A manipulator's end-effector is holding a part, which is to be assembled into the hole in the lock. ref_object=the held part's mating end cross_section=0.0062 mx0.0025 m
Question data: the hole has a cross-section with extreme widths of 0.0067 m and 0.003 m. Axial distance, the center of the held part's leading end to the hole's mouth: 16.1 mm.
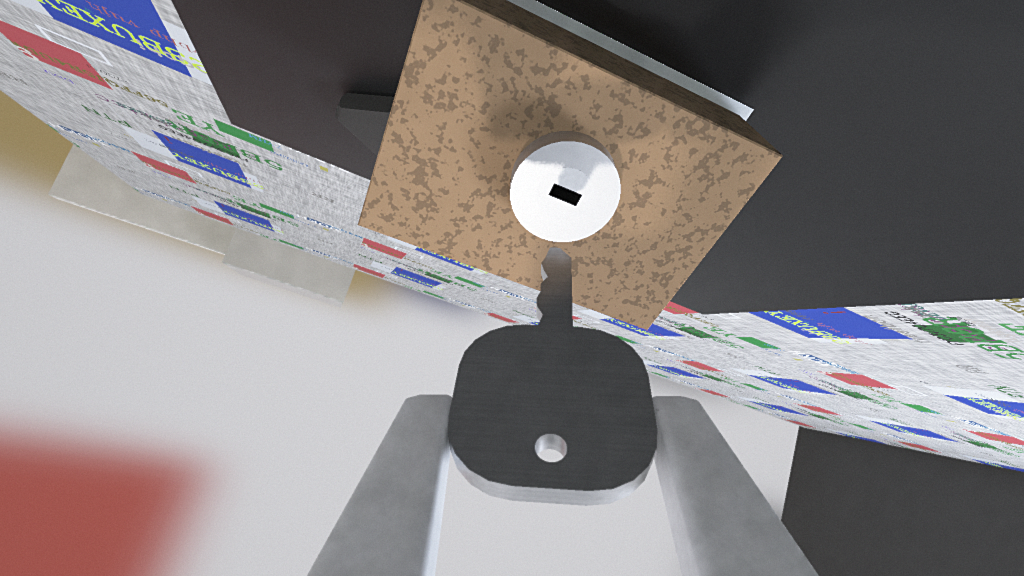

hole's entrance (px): (565, 194)
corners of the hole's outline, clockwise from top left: (554, 182), (582, 194), (576, 206), (547, 194)
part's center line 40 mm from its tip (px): (550, 432)
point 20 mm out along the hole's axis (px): (572, 243)
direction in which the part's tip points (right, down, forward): [0.07, -0.64, 0.76]
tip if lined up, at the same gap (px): (571, 232)
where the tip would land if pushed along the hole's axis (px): (550, 213)
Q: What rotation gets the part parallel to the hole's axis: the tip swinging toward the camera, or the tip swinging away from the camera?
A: away
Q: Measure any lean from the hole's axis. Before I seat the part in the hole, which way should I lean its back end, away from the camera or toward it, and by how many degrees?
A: Toward the camera, by 4 degrees.
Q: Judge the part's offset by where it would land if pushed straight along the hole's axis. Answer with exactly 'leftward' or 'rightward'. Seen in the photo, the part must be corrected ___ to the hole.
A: rightward
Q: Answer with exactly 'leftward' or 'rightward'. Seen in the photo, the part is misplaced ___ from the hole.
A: leftward
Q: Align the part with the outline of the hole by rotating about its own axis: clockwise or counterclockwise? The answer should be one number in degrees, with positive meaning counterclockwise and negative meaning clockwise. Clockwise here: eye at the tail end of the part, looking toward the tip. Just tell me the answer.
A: -24
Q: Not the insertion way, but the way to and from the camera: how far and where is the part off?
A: 3.9 mm too far from the camera
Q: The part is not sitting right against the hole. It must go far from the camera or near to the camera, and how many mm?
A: Near to the camera, by 3.9 mm.
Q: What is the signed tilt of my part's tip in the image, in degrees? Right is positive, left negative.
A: 4°
